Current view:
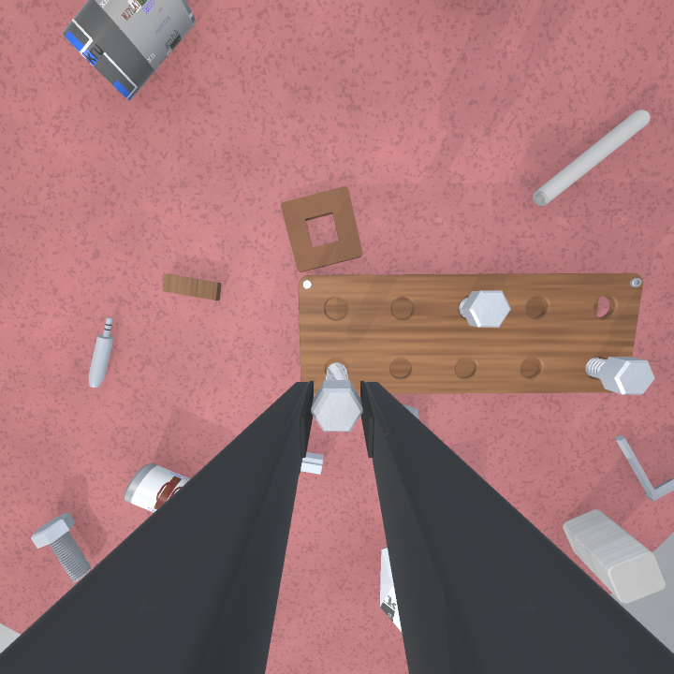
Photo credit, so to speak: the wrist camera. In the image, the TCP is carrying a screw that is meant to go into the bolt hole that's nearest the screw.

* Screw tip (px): (336, 372)
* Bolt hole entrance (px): (336, 369)
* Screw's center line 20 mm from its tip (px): (336, 385)
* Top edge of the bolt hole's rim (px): (336, 358)
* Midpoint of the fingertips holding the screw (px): (337, 395)
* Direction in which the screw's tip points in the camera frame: [0.00, -0.20, 0.98]

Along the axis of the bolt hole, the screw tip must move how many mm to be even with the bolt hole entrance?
Can't tell exactly when looking along the axis: roughly 6 to 24 mm. A look from the side would help.
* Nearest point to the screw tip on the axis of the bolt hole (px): (336, 374)
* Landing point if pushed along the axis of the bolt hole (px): (336, 367)

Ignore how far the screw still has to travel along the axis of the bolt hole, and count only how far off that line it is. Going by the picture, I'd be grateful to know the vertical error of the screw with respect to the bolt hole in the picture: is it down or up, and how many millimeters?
Up, 1.0 mm

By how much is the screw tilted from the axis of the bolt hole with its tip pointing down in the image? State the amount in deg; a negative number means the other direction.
-3
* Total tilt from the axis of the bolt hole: 3°
